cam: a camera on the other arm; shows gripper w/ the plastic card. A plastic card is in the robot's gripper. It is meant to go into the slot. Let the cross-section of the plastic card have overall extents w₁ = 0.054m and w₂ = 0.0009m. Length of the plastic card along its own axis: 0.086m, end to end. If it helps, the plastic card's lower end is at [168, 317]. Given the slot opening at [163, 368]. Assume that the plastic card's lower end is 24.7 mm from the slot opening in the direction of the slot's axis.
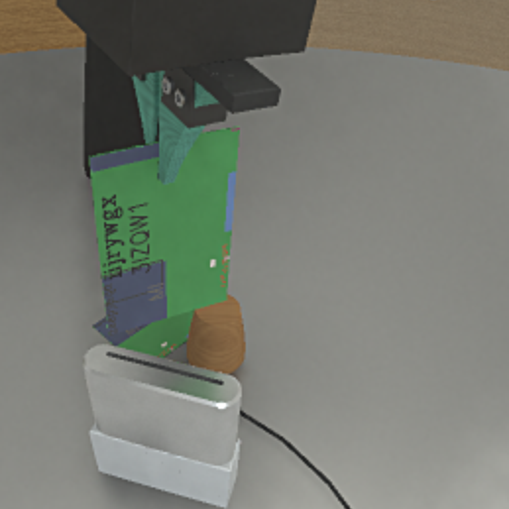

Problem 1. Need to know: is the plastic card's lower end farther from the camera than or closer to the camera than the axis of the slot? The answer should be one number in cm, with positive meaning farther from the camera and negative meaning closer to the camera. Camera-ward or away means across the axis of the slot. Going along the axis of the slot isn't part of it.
0.8
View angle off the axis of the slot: 38°
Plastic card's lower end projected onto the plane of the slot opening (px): [170, 354]
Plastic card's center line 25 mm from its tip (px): [168, 273]
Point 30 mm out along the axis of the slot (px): [161, 322]

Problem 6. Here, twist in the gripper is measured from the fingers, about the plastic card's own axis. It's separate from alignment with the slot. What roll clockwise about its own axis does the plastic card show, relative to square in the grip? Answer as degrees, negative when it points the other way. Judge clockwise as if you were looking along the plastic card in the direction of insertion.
6

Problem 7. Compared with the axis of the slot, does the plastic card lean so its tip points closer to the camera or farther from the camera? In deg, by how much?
1° closer

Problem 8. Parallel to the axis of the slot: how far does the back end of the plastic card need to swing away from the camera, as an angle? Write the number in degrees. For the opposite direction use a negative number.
-1

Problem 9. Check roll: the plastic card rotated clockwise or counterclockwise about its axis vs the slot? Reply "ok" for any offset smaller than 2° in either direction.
Counterclockwise

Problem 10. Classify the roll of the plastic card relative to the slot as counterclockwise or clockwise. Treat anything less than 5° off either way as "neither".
Counterclockwise
